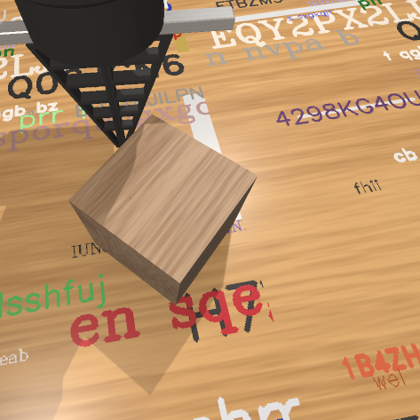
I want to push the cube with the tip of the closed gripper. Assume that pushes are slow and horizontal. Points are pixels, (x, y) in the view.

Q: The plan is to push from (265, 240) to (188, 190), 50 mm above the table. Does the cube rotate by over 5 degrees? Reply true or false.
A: true

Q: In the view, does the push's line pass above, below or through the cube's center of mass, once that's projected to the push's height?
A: Above it

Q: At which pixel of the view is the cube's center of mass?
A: (164, 215)
